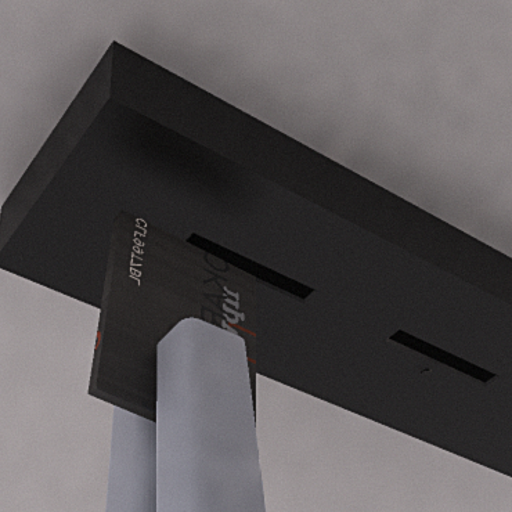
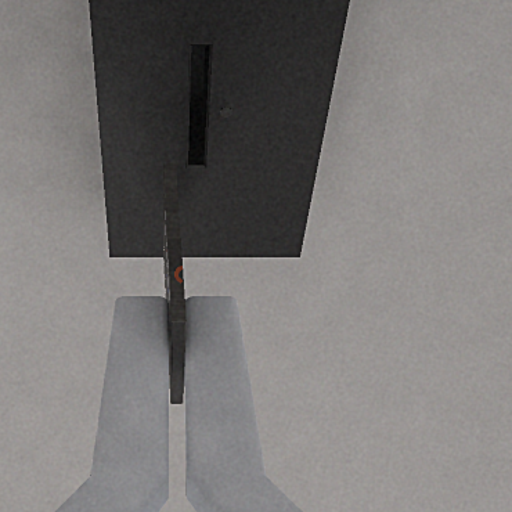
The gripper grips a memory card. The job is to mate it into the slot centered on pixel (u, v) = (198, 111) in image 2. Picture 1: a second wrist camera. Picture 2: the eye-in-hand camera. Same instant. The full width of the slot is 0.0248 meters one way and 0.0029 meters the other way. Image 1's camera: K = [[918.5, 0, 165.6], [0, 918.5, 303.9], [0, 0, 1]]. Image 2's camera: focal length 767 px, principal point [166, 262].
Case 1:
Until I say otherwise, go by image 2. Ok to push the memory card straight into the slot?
Not yet. Swing the memory card's back end 2° to the left and 3° toward the viewer, pivoting on its leading end. Shift the memory card 5 mm to the right and 16 mm toward the viewer. Then slide it straight in.
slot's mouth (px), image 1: [251, 269]
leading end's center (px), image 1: [187, 247]
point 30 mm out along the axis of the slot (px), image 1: [264, 419]
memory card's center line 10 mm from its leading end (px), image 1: [183, 296]
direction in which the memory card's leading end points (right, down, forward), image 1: [0.07, -0.75, 0.66]
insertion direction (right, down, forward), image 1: [0.00, -0.74, 0.67]
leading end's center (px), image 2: [169, 211]
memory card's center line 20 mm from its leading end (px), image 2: [174, 302]
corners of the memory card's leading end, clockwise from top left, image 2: [163, 162], [175, 161], [174, 253], [163, 254]
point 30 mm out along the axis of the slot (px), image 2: [204, 239]
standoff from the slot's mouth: 8 mm
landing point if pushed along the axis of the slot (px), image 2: [169, 181]
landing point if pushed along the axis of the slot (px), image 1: [186, 212]
